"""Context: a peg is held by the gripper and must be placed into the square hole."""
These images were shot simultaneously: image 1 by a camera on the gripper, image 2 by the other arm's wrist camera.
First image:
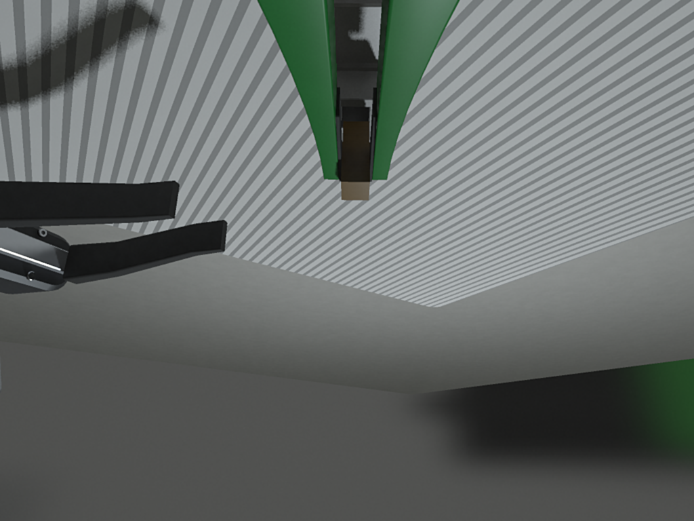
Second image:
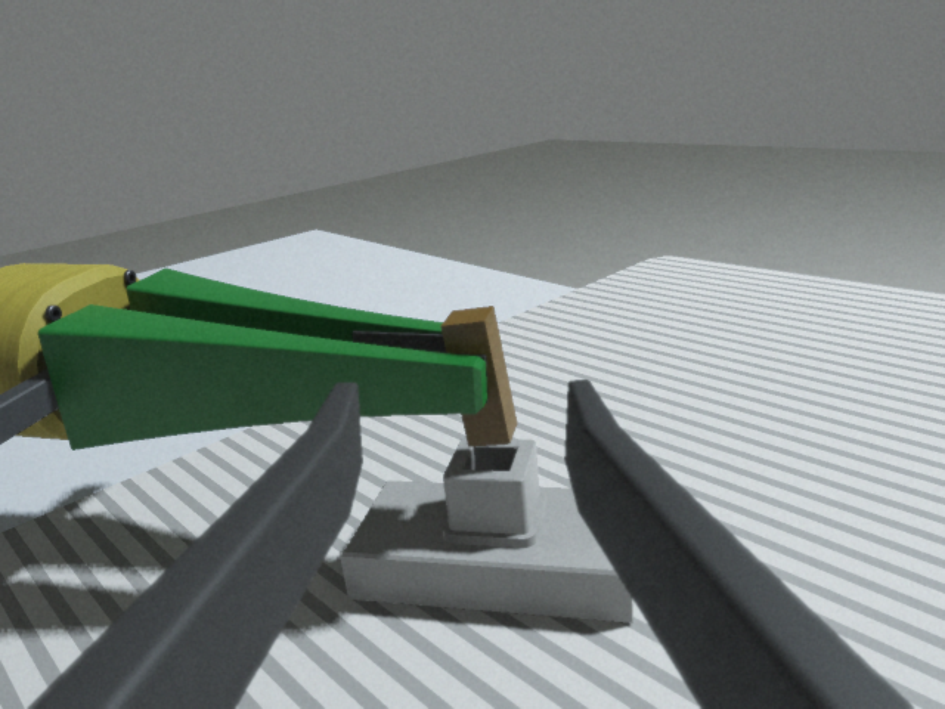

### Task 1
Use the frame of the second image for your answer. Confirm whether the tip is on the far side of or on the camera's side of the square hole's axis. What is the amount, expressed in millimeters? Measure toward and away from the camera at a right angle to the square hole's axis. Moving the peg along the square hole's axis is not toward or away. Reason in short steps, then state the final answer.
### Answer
The second image: tip at (493, 435), square hole at (490, 457)
The first image: tip at (356, 131), square hole at (355, 117)
Let g be the gap along the axis, d the offset away from the second image's camera, and s the offset to the right in the second image
s ≈ 1.5 mm
In the second image it looks 6.2 mm out along the axis: 0.87 g + 0.5 d = 6.2
In the first image it looks 0.6 mm across the axis (right is positive): 0.97 d + 0.25 s = 0.6
Solving: g = 7.0 mm, d = 0.2 mm
So: 0.2 mm to the far side
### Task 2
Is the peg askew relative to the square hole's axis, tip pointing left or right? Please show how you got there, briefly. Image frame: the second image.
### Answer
Tip at (493, 435)
30 mm back along its center line: (472, 336)
If it were straight, that would be at (483, 336)
The difference has a component of 11.4 px left
At about 3.72 px/mm, that's 11.4 / 3.72 = 3.1 mm
Its tail end leans asin(3.1 / 30) = 6° that way, so its tip points right
So: right
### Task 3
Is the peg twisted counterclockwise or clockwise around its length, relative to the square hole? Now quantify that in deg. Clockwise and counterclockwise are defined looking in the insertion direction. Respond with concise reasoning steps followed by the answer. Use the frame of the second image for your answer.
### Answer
Across its tip, its midline runs from (473, 436) to (514, 433)
Matched to the square hole, that would run from (473, 436) to (514, 433)
So it's rolled about 0°
So: 0 degrees
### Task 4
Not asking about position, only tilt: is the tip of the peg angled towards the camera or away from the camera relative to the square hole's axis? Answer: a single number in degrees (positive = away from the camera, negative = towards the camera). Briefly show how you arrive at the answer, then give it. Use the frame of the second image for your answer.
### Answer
If it were straight, the peg would be seen about 62° from end-on
It's seen about 63° from end-on
Its tail end leans 63 - 62 = 1° away from the camera, so its tip points towards the camera
So: -1
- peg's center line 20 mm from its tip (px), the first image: (355, 163)
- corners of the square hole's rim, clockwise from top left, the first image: (340, 107), (369, 107), (368, 127), (341, 127)
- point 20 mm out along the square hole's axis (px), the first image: (354, 151)
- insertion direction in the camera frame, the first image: [0.02, -0.91, 0.42]
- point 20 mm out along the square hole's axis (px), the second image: (484, 394)
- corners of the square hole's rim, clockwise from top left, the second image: (473, 445), (517, 446), (509, 470), (462, 468)
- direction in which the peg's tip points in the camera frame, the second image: [0.20, 0.92, 0.35]
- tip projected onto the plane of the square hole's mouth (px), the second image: (495, 456)
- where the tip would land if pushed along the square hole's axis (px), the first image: (356, 119)
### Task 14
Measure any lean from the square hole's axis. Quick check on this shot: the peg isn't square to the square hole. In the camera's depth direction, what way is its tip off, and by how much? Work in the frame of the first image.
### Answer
Away from the camera, 6°
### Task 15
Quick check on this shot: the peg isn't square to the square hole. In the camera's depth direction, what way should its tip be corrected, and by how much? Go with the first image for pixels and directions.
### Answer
Toward the camera, 6°
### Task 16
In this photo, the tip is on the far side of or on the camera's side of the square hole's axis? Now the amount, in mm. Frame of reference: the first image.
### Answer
1.4 mm to the far side
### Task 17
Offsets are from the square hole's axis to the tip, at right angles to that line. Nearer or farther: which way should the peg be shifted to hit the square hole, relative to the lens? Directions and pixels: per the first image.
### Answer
Nearer
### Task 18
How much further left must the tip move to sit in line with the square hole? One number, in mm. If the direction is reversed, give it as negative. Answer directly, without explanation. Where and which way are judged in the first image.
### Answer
0.6
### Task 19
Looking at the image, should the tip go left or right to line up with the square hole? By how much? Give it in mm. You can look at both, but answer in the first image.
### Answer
0.6 mm left
